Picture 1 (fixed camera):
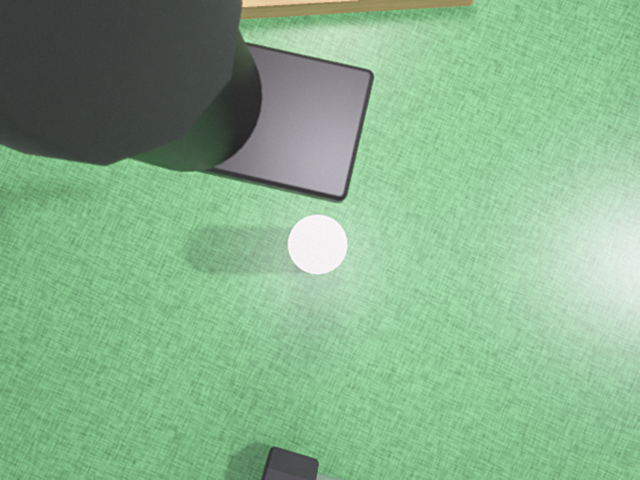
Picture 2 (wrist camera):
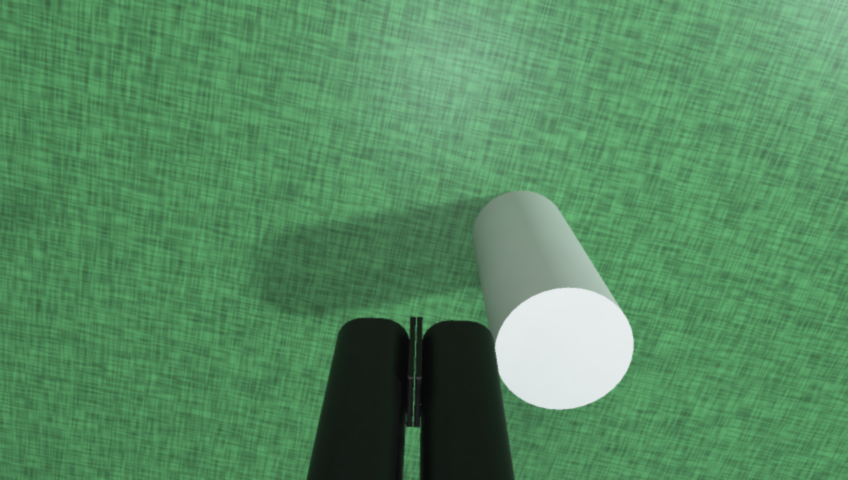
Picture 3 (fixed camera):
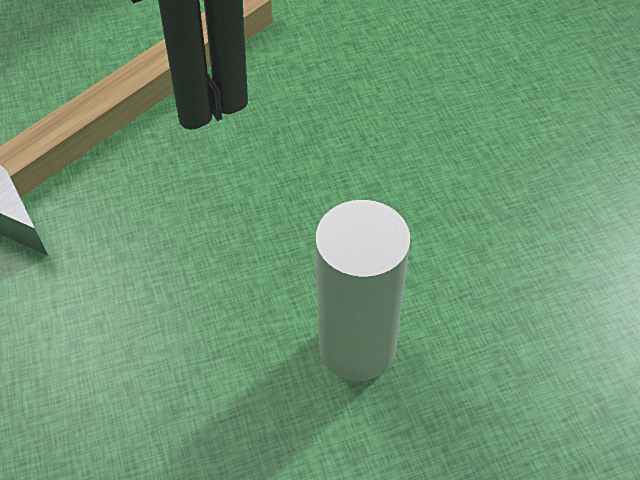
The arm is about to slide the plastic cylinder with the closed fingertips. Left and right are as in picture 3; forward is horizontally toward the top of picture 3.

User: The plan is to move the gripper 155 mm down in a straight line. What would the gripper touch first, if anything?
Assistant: Nothing
